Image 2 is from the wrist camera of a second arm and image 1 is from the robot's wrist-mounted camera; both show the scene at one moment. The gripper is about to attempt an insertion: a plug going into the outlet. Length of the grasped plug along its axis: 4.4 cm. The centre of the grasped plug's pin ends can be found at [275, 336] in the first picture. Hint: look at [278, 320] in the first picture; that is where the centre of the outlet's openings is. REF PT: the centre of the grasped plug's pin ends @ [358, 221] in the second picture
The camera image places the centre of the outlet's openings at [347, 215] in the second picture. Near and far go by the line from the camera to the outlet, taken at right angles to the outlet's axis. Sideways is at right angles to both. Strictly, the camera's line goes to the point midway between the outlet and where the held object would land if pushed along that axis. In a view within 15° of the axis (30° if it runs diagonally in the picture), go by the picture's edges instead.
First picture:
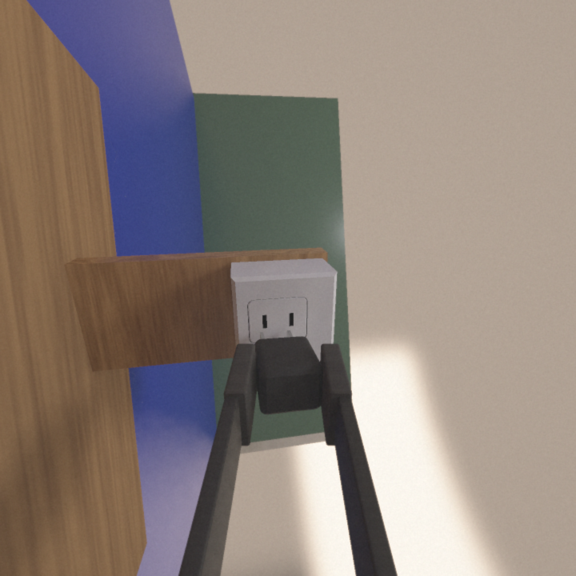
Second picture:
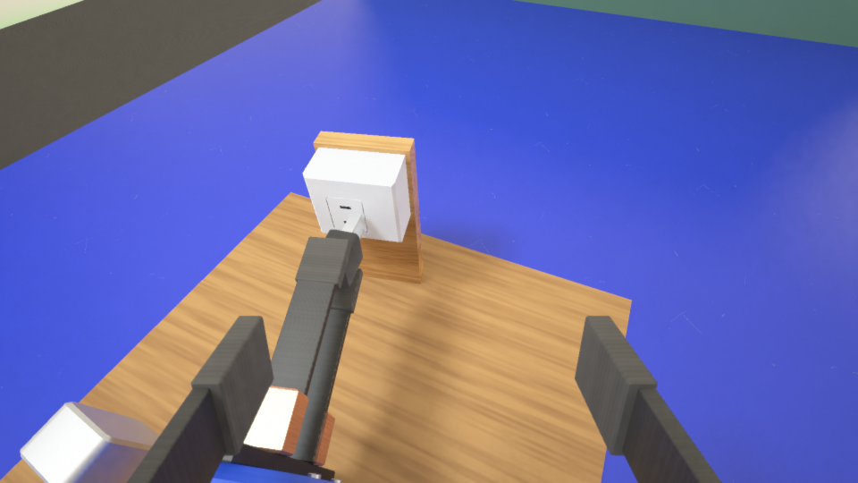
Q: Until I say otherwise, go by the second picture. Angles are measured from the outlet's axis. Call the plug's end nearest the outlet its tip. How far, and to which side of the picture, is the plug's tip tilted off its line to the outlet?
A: 3° to the right

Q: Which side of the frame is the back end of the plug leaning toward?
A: Left

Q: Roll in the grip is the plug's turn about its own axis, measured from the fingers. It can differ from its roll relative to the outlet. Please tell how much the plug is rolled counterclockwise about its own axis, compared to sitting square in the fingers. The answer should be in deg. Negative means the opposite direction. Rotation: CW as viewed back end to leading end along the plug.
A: -1
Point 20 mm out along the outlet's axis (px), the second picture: [336, 239]
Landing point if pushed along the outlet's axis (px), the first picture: [274, 334]
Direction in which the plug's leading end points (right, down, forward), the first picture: [-0.18, -0.28, 0.94]
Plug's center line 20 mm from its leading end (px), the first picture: [281, 358]
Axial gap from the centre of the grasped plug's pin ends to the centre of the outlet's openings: 2 mm
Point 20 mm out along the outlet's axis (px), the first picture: [285, 341]

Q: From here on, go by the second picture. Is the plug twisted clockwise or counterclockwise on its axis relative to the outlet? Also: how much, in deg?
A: 2 degrees clockwise

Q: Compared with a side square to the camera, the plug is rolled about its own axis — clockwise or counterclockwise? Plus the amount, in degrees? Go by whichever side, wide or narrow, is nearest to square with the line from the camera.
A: 26 degrees counterclockwise
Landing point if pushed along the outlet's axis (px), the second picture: [359, 218]
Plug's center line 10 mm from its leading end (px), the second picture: [352, 233]
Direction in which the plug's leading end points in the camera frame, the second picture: [0.25, -0.71, 0.65]
